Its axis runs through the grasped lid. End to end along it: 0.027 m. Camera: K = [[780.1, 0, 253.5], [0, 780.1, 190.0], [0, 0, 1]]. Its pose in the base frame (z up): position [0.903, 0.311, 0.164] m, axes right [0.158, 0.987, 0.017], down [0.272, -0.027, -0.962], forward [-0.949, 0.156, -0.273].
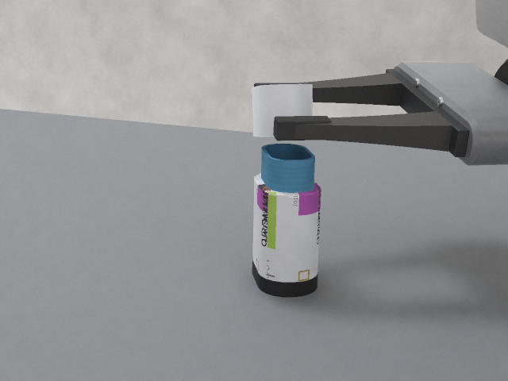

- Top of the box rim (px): [287, 152]
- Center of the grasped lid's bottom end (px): [282, 136]
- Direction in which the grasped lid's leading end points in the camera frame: [0.02, 1.00, 0.09]
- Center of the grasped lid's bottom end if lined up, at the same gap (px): [288, 140]
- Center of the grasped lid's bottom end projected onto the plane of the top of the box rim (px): [282, 147]
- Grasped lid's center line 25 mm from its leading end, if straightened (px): [283, 90]
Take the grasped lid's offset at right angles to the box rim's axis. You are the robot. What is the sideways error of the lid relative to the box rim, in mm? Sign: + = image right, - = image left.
-3.0 mm
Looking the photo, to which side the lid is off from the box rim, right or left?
Left
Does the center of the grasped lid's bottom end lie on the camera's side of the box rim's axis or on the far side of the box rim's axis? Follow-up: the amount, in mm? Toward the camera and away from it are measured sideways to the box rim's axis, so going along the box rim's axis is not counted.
Hard to tell from this view: probably between 8.0 mm to the far side and 19.0 mm to the far side. A closer look or another angle would help.
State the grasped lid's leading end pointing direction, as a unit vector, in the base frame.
[0.19, 0.01, -0.98]
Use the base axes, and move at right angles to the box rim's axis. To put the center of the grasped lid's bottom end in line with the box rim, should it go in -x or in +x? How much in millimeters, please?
+x, 10.8 mm
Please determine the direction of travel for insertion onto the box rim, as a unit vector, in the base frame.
[0.00, 0.00, -1.00]
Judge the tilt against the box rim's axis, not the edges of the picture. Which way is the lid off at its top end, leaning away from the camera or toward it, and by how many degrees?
Away from the camera, 11°
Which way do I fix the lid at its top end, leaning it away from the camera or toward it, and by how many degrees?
Toward the camera, 11°
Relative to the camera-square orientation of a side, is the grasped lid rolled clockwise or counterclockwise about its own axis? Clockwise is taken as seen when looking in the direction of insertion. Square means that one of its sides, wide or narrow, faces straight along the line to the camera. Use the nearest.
Counterclockwise
